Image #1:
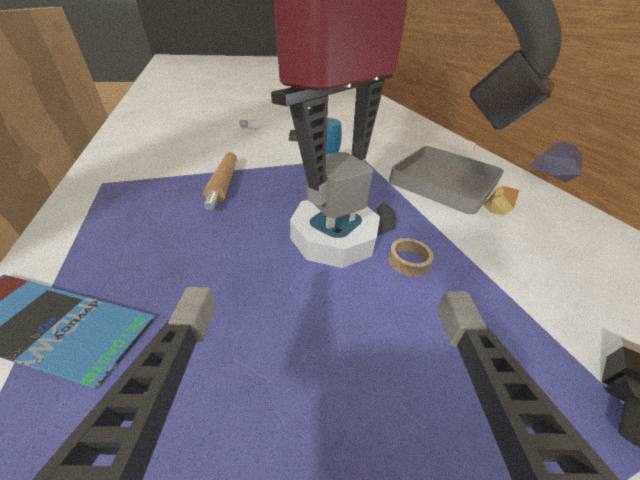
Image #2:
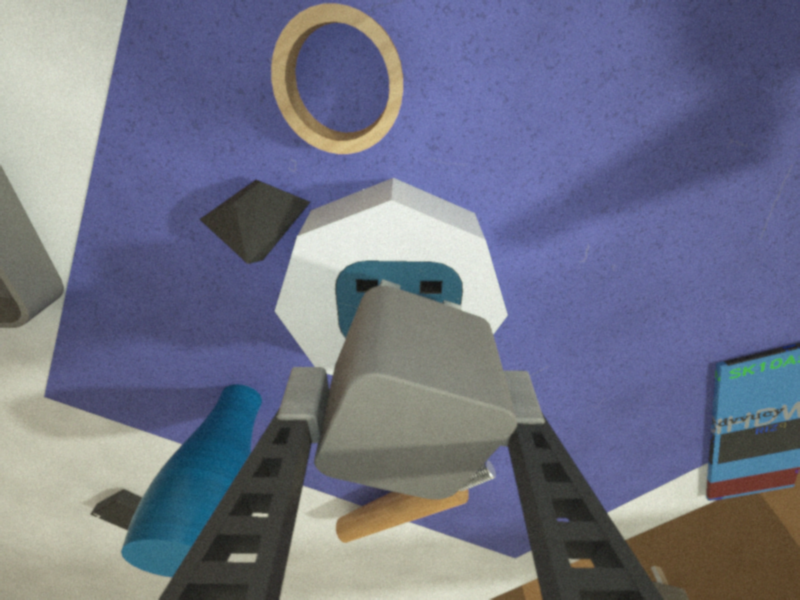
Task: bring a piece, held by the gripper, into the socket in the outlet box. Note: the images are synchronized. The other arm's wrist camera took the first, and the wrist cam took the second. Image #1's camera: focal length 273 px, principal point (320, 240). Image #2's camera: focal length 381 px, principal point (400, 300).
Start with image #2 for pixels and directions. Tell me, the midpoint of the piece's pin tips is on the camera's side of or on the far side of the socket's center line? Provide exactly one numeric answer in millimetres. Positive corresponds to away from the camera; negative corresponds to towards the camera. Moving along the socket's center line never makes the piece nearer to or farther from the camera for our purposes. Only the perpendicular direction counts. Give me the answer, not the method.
0.0

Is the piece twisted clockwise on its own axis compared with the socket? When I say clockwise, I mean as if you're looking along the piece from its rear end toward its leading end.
yes

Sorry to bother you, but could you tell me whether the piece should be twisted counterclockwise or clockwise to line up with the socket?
Counterclockwise

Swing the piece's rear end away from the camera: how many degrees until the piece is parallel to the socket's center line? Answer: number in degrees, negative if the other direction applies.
-1

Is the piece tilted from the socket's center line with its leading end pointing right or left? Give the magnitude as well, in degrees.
1 degree right

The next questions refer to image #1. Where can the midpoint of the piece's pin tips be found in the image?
(334, 218)

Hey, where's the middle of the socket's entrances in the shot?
(336, 220)

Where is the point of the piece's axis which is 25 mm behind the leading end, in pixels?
(336, 193)

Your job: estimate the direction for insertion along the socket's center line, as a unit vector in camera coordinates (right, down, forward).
[-0.05, 0.76, 0.65]

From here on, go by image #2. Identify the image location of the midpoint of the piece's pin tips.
(409, 317)

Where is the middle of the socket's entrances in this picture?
(398, 308)

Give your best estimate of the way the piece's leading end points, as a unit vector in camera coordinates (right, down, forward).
[0.02, -0.58, 0.81]

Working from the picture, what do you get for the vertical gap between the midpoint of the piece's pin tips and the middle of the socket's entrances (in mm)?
5.0

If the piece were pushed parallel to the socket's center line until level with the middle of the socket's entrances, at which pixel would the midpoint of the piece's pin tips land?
(409, 308)

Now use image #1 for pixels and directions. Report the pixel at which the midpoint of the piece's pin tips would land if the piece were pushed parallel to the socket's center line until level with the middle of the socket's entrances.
(333, 222)
